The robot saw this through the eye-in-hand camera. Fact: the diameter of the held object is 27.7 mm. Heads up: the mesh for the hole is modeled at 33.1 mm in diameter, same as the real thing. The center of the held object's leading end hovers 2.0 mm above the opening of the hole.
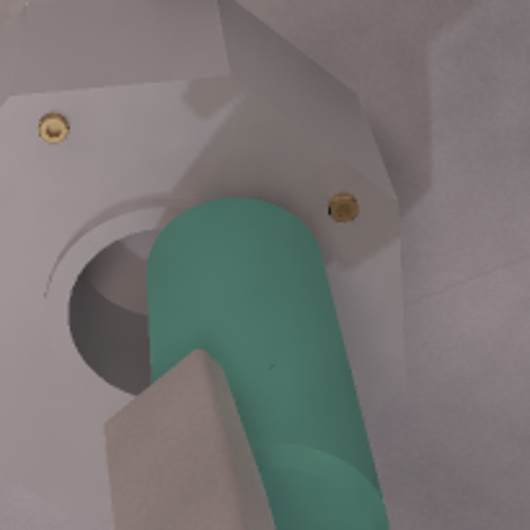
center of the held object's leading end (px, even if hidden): (233, 266)
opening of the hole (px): (168, 316)
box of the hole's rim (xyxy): [68, 228, 271, 401]
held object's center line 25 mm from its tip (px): (247, 363)
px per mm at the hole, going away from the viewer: 5.3
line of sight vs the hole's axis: 33 deg
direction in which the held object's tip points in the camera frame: [0.09, -0.41, 0.91]
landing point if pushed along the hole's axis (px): (232, 259)
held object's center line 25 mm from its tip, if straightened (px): (246, 356)
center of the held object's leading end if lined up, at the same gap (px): (169, 323)
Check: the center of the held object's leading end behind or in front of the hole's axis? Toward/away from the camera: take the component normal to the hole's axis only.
in front
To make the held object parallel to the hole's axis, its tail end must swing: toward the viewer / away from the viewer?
toward
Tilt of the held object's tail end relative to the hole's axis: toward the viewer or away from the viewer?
away
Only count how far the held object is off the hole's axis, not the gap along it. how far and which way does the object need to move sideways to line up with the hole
11.1 mm left
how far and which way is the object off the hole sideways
11.1 mm right
